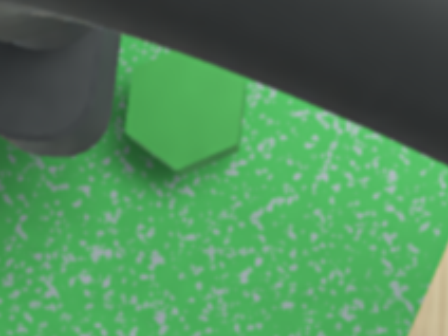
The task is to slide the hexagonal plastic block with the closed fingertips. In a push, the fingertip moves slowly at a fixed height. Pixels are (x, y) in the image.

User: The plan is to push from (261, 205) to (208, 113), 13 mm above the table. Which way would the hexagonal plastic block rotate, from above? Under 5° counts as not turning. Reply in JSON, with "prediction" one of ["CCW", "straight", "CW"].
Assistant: {"prediction": "CCW"}
